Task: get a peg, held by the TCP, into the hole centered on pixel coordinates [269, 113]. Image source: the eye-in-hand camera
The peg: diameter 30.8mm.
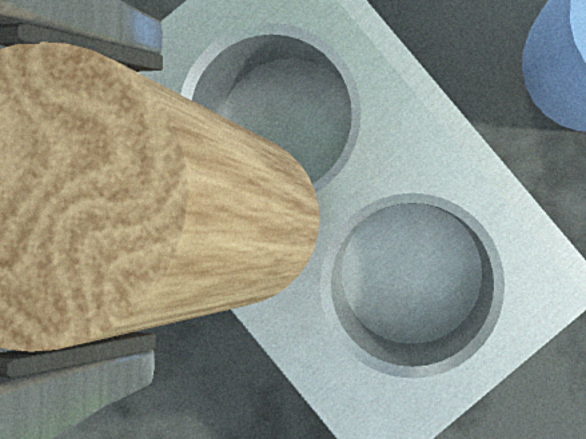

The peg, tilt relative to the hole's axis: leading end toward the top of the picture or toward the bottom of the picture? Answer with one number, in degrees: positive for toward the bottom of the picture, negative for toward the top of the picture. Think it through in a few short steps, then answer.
Leading end at (233, 219)
50 mm back along its center line: (134, 206)
If it were straight, that would be at (163, 225)
The difference has a component of 18.3 px toward the top of the picture
At about 7.89 px/mm, that's 18.3 / 7.89 = 2.3 mm
Its tail end leans asin(2.3 / 50) = 3° that way, so its leading end points toward the bottom of the picture
So: 3
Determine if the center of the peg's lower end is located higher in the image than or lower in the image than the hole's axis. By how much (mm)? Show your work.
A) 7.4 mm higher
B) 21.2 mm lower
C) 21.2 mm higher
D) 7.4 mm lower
Leading end at (233, 219), hole at (269, 113)
Gap along the axis ≈ 24.8 mm
Pushed straight in, it lands at (255, 217)
Its miss has a component of 104.0 px toward the bottom of the picture
Scale that way ≈ 4.9 px/mm
Offset = 104.0 / 4.9 = 21.2 mm
So: B
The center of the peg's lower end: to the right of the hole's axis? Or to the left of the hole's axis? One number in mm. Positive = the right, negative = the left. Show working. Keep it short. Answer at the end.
Leading end at (233, 219), hole at (269, 113)
Gap along the axis ≈ 24.8 mm
Pushed straight in, it lands at (255, 217)
Its miss has a component of 13.2 px to the left
Scale that way ≈ 4.9 px/mm
Offset = 13.2 / 4.9 = 2.7 mm
So: -2.7
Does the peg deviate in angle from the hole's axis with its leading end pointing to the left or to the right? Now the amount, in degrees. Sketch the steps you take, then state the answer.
Leading end at (233, 219)
50 mm back along its center line: (134, 206)
If it were straight, that would be at (163, 225)
The difference has a component of 29.7 px to the left
At about 7.87 px/mm, that's 29.7 / 7.87 = 3.8 mm
Its tail end leans asin(3.8 / 50) = 4° that way, so its leading end points to the right
So: Right, 4 deg
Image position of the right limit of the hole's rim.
(351, 113)
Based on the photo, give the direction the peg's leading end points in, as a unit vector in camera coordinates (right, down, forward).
[0.08, 0.09, 0.99]
